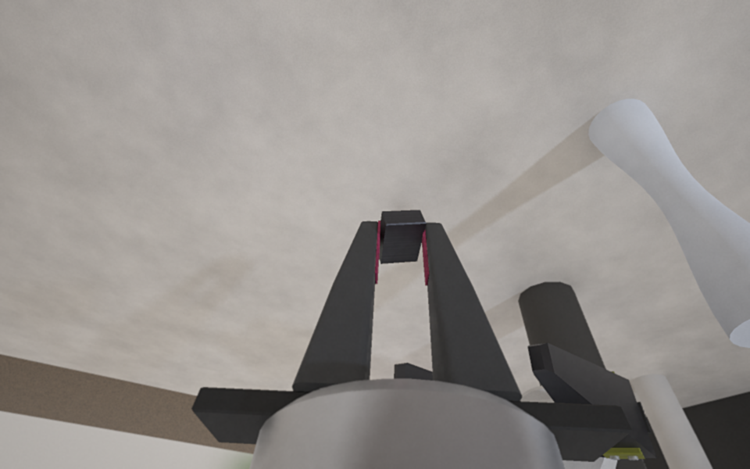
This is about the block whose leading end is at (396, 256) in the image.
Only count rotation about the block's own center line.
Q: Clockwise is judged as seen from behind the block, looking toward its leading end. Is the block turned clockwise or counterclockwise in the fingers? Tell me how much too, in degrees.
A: counterclockwise, 13 degrees

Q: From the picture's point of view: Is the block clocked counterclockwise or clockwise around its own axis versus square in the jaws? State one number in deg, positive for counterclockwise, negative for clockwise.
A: 13
